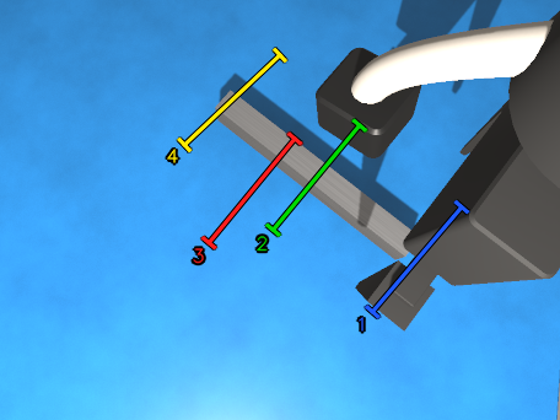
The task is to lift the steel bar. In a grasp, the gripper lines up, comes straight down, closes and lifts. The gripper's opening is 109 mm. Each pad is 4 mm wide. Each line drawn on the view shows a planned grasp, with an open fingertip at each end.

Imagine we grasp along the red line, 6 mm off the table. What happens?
It swings in the fingers, since they grip too far from its center of mass.
